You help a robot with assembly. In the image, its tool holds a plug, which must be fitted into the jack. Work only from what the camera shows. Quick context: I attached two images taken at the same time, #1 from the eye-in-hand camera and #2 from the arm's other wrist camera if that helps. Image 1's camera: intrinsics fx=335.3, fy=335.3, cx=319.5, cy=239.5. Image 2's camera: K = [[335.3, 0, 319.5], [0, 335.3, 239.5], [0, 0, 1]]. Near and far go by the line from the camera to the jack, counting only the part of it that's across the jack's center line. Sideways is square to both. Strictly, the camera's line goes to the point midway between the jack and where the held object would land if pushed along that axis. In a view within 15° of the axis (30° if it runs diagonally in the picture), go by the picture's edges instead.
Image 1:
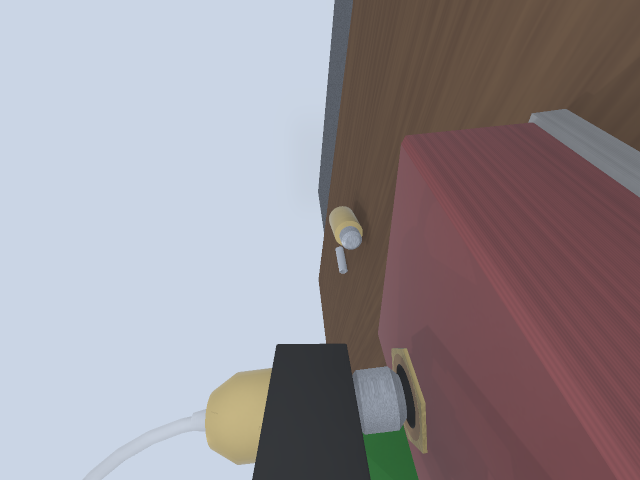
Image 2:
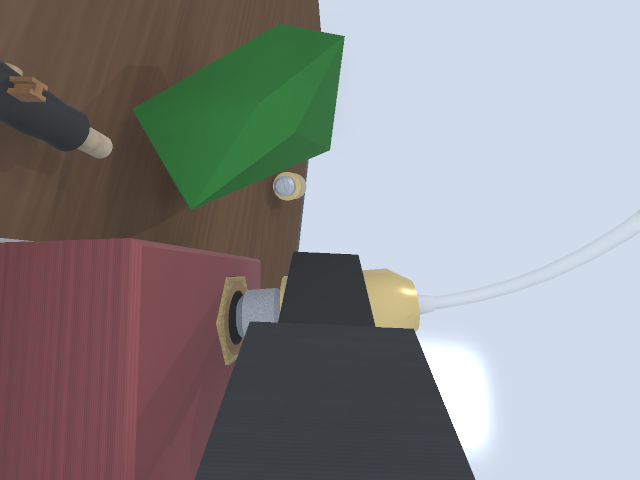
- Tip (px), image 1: (401, 396)
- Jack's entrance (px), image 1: (405, 395)
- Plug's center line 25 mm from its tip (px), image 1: (312, 407)
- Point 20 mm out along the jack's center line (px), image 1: (334, 405)
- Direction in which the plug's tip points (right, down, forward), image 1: [0.99, -0.13, -0.01]
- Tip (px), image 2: (241, 317)
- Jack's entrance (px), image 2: (237, 317)
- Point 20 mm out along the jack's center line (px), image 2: (302, 316)
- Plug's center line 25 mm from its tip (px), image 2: (322, 311)
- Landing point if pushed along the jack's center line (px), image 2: (237, 317)
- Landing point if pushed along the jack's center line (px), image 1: (405, 395)
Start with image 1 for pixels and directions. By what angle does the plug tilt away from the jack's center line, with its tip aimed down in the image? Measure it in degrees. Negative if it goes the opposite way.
1
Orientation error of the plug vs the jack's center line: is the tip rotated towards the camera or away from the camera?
Towards
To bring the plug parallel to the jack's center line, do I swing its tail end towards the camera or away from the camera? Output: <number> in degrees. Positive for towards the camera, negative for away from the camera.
4
